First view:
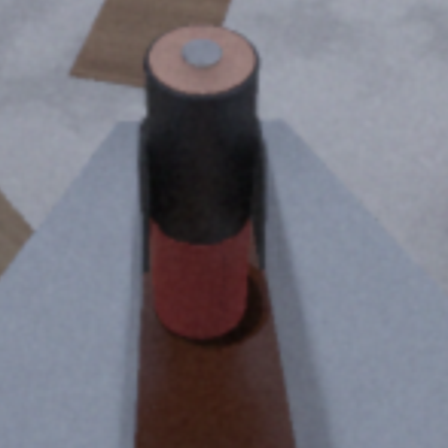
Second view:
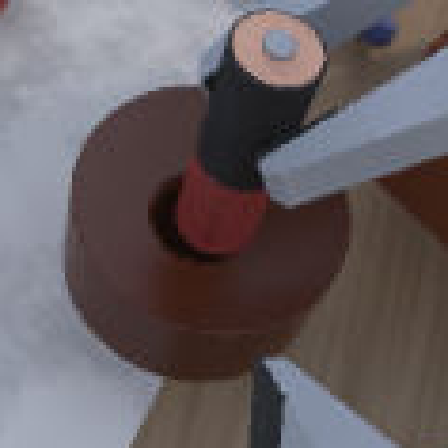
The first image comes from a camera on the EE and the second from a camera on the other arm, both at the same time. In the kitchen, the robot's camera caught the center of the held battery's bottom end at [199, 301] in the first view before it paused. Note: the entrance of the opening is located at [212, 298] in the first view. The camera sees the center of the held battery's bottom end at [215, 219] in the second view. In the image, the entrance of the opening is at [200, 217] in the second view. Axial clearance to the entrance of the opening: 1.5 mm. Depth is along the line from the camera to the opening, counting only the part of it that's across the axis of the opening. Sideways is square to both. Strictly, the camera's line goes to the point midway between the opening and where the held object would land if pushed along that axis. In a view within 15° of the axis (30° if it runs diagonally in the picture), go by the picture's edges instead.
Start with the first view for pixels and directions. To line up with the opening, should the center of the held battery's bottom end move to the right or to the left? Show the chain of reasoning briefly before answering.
Bottom at [199, 301], opening at [212, 298]
Gap along the axis ≈ 1.5 mm
Pushed straight in, it lands at [199, 307]
Its miss has a component of 12.6 px to the left
Scale that way ≈ 6.35 px/mm
Offset = 12.6 / 6.35 = 2.0 mm
=> right
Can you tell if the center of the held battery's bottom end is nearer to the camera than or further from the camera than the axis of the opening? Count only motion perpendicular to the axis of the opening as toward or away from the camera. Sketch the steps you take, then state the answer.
The first view: bottom at [199, 301], opening at [212, 298]
The second view: bottom at [215, 219], opening at [200, 217]
Let g be the gap along the axis, d the offset away from the first view's camera, and s the offset to the right in the first view
s ≈ -2.0 mm
In the first view it looks -0.5 mm out along the axis: 0.59 g + 0.81 d + 0.01 s = -0.5
In the second view it looks 0.6 mm out along the axis: 0.51 g - 0.62 d + 0.6 s = 0.6
Solving: g = 1.5 mm, d = -1.7 mm
=> nearer
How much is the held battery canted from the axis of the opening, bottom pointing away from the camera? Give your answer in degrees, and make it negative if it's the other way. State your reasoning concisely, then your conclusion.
If it were straight, the held battery would be seen about 36° from end-on
It's seen about 36° from end-on
Its back end leans 36 - 36 = 0°
=> 0
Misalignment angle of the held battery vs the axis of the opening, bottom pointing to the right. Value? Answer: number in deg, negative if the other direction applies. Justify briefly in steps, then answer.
Bottom at [199, 301]
50 mm back along its center line: [201, 58]
If it were straight, that would be at [200, 60]
The difference has a component of 1.0 px to the right
At about 8.18 px/mm, that's 1.0 / 8.18 = 0.1 mm
Its back end leans asin(0.1 / 50) = 0° that way
=> 0
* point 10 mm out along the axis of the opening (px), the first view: [213, 259]
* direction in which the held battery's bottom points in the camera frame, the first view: [0.01, 0.72, 0.70]
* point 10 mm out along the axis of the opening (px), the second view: [210, 189]
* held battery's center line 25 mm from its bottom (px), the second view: [243, 144]
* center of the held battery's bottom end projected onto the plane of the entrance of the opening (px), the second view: [213, 223]
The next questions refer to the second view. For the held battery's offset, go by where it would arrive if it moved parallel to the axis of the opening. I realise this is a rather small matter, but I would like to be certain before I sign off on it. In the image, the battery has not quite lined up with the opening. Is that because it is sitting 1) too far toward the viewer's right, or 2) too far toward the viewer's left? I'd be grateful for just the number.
1
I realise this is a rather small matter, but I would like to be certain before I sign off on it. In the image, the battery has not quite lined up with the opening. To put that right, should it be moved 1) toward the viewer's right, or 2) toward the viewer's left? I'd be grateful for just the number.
2
